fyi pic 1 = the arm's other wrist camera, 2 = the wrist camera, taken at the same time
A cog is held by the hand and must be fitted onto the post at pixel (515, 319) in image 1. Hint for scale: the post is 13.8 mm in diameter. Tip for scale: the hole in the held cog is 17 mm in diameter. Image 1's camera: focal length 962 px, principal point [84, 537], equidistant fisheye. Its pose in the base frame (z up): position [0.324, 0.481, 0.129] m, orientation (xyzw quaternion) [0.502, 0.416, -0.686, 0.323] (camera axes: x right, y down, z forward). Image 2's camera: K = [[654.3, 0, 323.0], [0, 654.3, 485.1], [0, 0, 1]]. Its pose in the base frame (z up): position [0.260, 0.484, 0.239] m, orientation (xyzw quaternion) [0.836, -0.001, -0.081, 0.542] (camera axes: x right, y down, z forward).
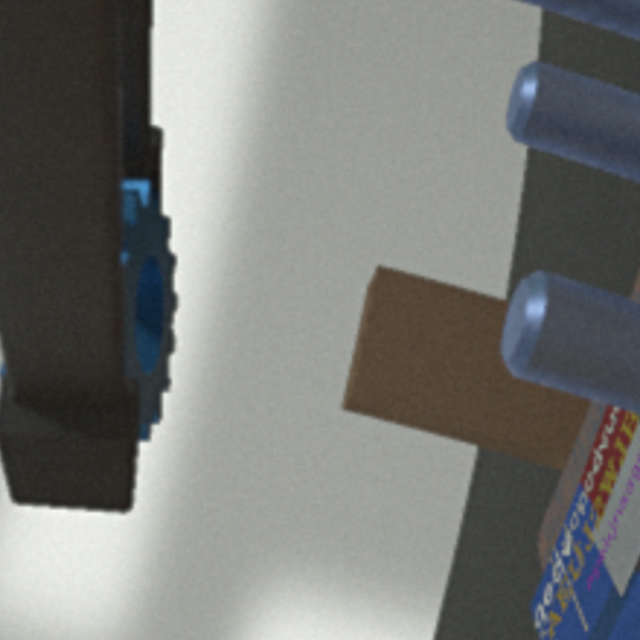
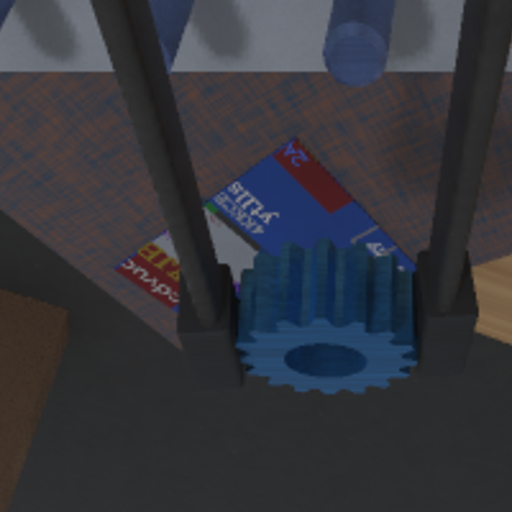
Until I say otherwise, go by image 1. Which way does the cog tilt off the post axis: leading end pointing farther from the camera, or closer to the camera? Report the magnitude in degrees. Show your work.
Leading end at [150, 313]
10 mm back along its center line: [82, 311]
If it were straight, that would be at [82, 298]
The difference has a component of 1.4 px farther from the camera
At about 1.49 px/mm, that's 1.4 / 1.49 = 0.9 mm
Its tail end leans asin(0.9 / 10) = 5° that way, so its leading end points closer to the camera
=> 5° closer
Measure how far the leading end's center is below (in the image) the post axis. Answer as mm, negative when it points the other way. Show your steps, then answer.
Leading end at [150, 313], post at [515, 319]
Gap along the axis ≈ 46.7 mm
Pushed straight on, it lands at [474, 394]
Its miss has a component of 83.4 px down in the image
Scale that way ≈ 7.52 px/mm
Offset = 83.4 / 7.52 = 11.1 mm
=> +11.1
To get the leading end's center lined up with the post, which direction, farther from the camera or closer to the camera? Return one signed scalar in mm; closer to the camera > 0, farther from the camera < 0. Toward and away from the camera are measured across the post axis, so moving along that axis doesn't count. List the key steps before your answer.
Image 1: leading end at [150, 313], post at [515, 319]
Image 2: leading end at [328, 290], post at [354, 61]
Let g be the gap along the axis, d the offset away from image 1's camera, and s the offset downward in image 1
s ≈ 11.1 mm
In image 1 it looks 48.5 mm out along the axis: 0.97 g + 0.23 d - 0.01 s = 48.5
In image 2 it looks 40.2 mm out along the axis: 0.55 g + 0.73 d + 0.4 s = 40.2
Solving: g = 46.9 mm, d = 13.7 mm
=> +13.7
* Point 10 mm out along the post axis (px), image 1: [440, 298]
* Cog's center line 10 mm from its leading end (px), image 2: [326, 334]
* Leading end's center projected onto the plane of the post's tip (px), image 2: [354, 135]
